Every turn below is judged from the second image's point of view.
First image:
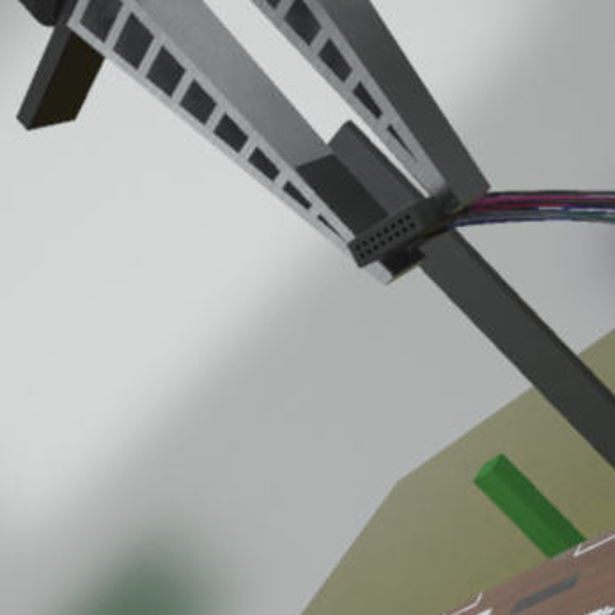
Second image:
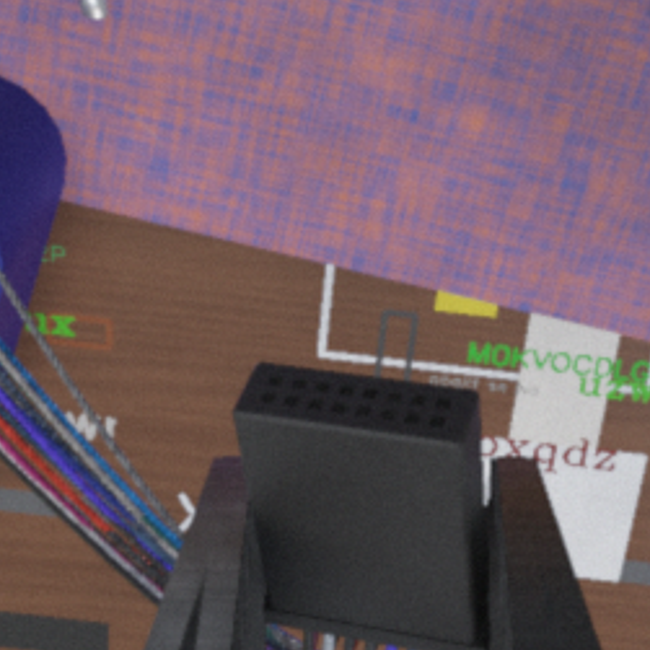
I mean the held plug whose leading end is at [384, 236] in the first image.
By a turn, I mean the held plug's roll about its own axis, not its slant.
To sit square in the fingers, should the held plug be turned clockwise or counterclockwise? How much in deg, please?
15° counterclockwise
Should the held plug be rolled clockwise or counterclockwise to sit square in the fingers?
Counterclockwise
